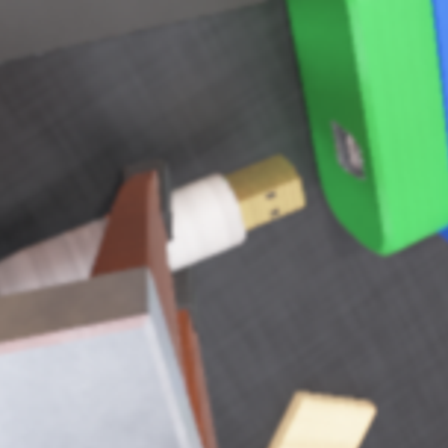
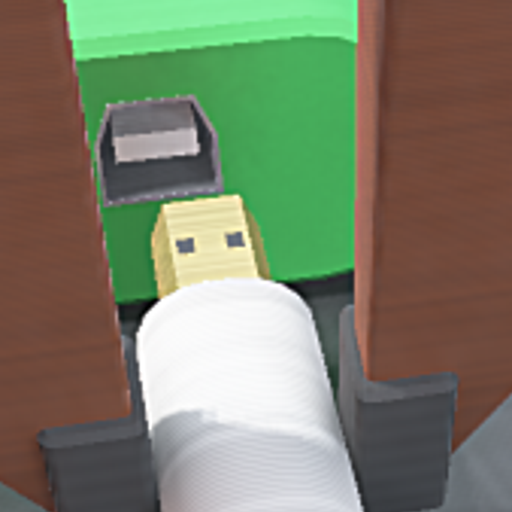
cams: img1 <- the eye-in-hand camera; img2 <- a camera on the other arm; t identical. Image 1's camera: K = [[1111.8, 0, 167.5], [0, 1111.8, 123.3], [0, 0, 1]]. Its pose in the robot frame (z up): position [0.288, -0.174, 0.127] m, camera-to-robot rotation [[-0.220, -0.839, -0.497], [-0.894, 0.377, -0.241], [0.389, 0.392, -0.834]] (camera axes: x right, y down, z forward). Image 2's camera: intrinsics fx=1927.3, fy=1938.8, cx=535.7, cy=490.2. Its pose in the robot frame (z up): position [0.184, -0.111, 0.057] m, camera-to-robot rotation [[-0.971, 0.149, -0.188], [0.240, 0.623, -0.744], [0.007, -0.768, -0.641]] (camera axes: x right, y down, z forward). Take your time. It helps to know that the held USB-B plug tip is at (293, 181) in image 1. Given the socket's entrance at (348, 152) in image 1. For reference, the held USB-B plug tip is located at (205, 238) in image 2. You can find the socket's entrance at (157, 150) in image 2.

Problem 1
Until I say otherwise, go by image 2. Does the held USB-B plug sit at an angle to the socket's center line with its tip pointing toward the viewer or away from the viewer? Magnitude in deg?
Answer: 3.8 degrees toward
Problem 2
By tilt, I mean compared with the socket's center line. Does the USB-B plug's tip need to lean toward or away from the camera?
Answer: It needs to lean away from the camera.
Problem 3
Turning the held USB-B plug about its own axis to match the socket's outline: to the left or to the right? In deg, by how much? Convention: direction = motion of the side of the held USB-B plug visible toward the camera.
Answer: 0.0 degrees
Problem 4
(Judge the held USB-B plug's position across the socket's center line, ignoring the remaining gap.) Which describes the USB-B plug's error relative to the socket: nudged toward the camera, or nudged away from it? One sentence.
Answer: It's nudged away from the camera.
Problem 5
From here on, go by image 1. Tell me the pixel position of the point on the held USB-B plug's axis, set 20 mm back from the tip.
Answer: (188, 224)
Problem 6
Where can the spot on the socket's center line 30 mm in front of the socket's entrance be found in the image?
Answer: (194, 221)
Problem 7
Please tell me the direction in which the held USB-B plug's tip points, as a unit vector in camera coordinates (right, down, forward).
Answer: [0.92, -0.35, 0.18]
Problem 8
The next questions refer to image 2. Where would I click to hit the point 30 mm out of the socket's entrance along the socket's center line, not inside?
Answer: (199, 374)
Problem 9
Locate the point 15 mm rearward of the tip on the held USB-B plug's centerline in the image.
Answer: (231, 364)
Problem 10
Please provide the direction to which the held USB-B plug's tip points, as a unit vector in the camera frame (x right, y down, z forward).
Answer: [-0.24, -0.67, 0.70]
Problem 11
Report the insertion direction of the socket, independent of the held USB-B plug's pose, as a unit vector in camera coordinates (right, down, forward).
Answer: [-0.24, -0.62, 0.74]
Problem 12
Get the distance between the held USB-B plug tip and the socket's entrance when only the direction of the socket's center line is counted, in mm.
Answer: 10.3
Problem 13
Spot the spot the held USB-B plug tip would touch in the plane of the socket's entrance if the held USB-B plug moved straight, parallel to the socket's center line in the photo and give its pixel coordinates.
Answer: (190, 169)
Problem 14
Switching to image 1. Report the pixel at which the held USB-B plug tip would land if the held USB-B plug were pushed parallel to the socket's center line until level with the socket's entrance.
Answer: (344, 159)
